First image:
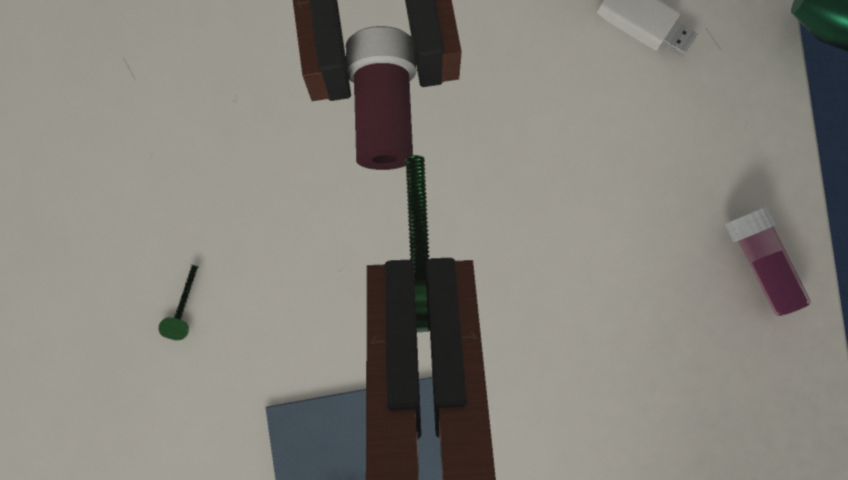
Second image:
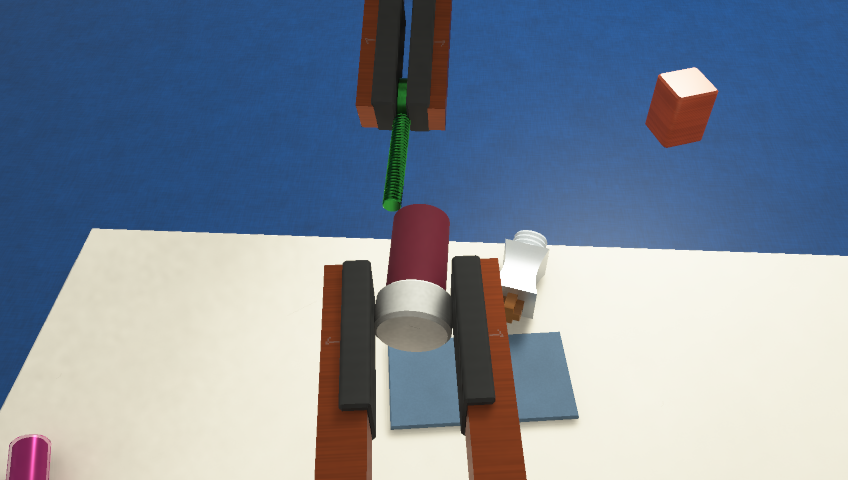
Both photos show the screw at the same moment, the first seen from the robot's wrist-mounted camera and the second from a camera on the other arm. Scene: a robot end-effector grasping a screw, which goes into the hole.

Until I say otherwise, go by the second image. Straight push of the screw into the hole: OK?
No. Shift the screw 6 mm right and 3 mm to the far side. Then guide it straight in.
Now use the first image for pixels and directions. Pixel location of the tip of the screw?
(415, 158)
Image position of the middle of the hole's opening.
(384, 160)
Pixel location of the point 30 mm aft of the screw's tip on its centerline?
(422, 308)
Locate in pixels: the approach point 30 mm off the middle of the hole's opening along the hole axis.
(390, 306)
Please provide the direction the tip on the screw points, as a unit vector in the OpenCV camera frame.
[-0.05, -0.97, 0.25]
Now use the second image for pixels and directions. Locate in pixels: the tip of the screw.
(391, 206)
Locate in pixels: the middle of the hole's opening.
(421, 221)
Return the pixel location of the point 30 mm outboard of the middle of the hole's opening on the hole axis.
(430, 119)
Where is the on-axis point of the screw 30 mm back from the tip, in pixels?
(403, 104)
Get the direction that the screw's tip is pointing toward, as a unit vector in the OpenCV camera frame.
[-0.07, 0.80, -0.59]
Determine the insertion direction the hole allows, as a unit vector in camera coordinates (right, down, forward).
[-0.06, 0.80, -0.60]
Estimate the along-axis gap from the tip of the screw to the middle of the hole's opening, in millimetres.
1 mm
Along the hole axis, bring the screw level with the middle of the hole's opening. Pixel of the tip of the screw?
(391, 210)
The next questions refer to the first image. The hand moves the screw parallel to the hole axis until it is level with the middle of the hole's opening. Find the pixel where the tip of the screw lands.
(414, 152)
